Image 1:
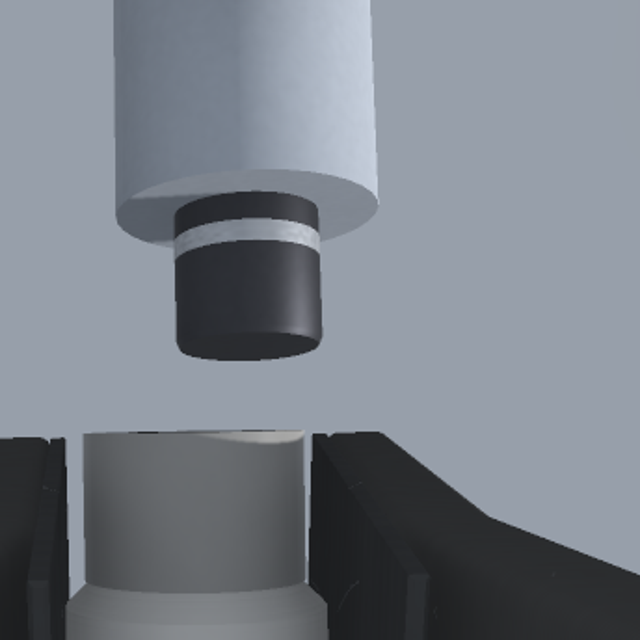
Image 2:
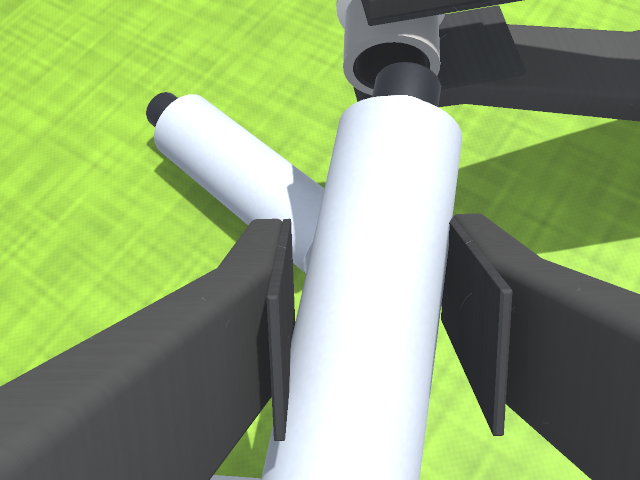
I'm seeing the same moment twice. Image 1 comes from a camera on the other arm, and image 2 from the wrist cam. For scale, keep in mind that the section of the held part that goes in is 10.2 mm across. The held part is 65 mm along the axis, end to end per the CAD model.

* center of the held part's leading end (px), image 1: (248, 347)
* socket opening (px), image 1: (192, 431)
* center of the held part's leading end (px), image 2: (408, 83)
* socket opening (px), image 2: (391, 68)
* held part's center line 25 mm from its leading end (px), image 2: (383, 225)
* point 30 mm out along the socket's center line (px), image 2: (391, 233)
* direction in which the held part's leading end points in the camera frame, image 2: [0.19, -0.90, 0.40]
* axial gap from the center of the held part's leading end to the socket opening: 5.9 mm
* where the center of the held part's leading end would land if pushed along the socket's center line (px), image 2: (407, 52)
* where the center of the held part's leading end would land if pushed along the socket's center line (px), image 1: (250, 431)
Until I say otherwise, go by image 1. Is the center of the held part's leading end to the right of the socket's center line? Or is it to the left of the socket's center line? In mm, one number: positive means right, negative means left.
4.1
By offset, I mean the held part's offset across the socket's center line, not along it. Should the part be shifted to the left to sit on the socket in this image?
Yes
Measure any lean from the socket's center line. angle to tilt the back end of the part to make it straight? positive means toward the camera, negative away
+8.6°
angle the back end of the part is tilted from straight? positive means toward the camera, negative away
-8.6°
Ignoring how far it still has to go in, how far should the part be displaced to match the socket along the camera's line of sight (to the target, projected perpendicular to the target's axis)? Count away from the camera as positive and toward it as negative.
+1.9 mm
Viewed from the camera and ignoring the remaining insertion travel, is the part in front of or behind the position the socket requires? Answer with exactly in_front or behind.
in_front
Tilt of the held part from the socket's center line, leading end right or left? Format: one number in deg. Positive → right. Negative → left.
0.5
